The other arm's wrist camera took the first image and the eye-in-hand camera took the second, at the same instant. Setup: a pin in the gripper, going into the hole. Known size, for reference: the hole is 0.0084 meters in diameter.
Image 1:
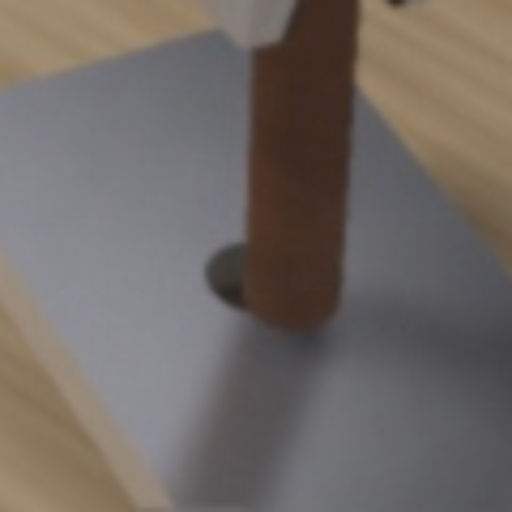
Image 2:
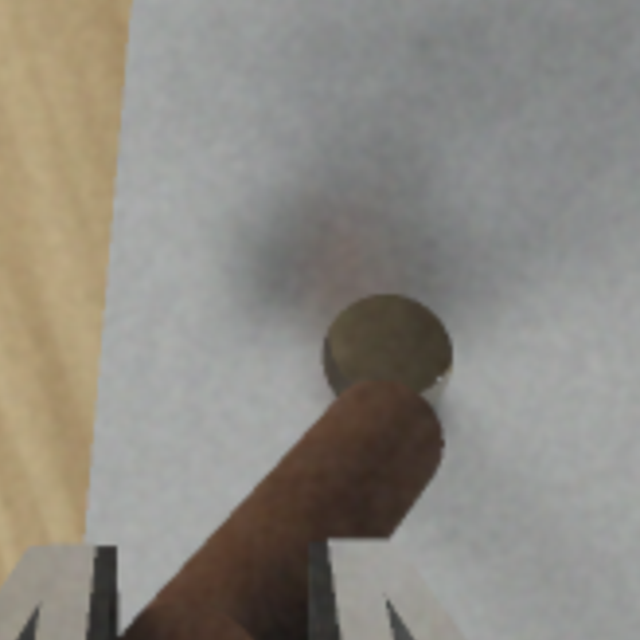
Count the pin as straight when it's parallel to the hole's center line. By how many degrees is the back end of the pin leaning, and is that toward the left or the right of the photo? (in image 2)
8°, toward the left.

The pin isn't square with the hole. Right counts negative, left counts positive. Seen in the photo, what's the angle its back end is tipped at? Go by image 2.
8°

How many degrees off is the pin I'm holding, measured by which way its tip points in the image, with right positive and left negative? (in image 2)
8°

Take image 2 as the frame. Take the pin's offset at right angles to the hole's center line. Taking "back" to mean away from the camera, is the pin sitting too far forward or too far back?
too far back

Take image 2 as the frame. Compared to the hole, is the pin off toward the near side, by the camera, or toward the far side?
Toward the far side, 5 mm.

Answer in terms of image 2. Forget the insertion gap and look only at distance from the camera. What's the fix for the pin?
Move it toward the camera.
